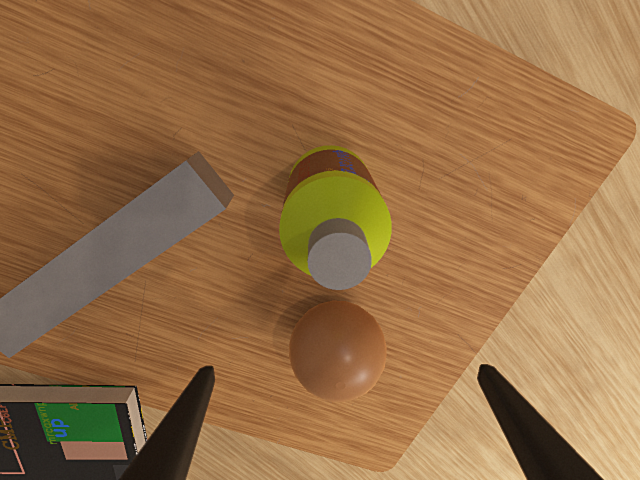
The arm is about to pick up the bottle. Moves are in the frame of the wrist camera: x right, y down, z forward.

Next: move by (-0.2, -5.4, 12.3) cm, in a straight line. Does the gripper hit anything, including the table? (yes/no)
no
